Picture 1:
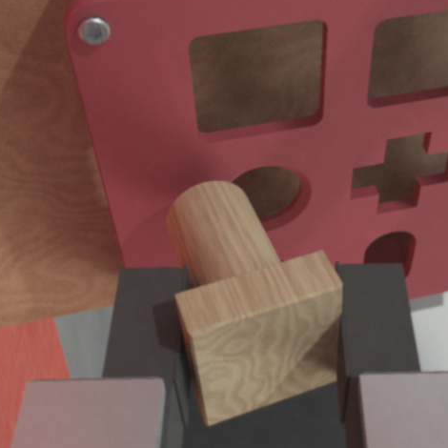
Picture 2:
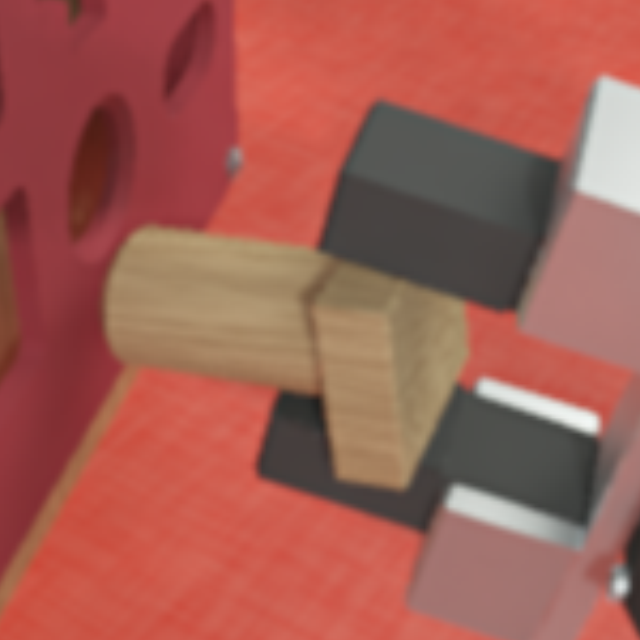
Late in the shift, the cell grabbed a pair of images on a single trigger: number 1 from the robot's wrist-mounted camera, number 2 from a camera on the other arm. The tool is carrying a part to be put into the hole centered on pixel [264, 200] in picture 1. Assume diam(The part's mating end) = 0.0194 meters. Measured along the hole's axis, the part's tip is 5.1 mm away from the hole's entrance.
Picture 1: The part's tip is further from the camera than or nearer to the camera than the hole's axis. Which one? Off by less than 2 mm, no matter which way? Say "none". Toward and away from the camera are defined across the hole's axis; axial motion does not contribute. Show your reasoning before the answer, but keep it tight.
Picture 1: tip at x=205, y=209, hole at x=264, y=200
Picture 2: tip at x=129, y=294, hole at x=103, y=178
Let g be the gap along the axis, d the offset away from picture 1's camera, and s the offset to the right in picture 1
s ≈ -13.8 mm
In picture 1 it looks -1.8 mm out along the axis: 0.75 g + 0.66 d + 0.03 s = -1.8
In picture 2 it looks 15.5 mm across the axis (down is positive): -0.68 d - 0.73 s = 15.5
Solving: g = 5.2 mm, d = -8.0 mm
Answer: nearer
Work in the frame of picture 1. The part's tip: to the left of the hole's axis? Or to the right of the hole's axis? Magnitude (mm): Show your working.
Tip at x=205, y=209, hole at x=264, y=200
Gap along the axis ≈ 5.1 mm
Pushed straight in, it lands at x=202, y=194
Its miss has a component of 58.1 px to the left
Scale that way ≈ 4.2 px/mm
Offset = 58.1 / 4.2 = 13.8 mm
Answer: 13.8 mm left
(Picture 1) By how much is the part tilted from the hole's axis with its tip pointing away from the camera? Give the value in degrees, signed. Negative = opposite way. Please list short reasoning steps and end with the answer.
Tip at x=205, y=209
30 mm back along its center line: x=247, y=303
If it were straight, that would be at x=230, y=319
The difference has a component of 8.4 px nearer to the camera
At about 2.8 px/mm, that's 8.4 / 2.8 = 3.0 mm
Its tail end leans asin(3.0 / 30) = 6° that way, so its tip points further from the camera
Answer: 6
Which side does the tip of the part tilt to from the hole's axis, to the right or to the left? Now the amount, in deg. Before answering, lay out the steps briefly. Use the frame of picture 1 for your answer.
Tip at x=205, y=209
30 mm back along its center line: x=247, y=303
If it were straight, that would be at x=230, y=319
The difference has a component of 20.6 px to the right
At about 5.04 px/mm, that's 20.6 / 5.04 = 4.1 mm
Its tail end leans asin(4.1 / 30) = 8° that way, so its tip points to the left
Answer: 8 degrees left
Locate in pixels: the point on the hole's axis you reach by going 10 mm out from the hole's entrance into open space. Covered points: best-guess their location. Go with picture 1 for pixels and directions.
x=273, y=231
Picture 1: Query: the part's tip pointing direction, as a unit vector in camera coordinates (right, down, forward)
[-0.35, -0.58, 0.74]
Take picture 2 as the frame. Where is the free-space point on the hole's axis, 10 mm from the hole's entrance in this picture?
x=173, y=188
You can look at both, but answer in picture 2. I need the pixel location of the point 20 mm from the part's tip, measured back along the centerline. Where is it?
x=261, y=312
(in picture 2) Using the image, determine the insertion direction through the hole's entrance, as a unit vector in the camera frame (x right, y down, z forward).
[-0.98, -0.15, 0.10]
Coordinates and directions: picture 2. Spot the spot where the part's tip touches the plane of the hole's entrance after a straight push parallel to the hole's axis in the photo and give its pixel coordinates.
x=94, y=288
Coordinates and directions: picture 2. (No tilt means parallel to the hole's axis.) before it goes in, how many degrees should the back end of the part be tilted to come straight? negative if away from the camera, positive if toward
-10°
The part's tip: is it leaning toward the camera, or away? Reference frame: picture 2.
away
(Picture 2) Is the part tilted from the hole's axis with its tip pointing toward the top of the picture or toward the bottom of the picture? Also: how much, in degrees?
1 degree down
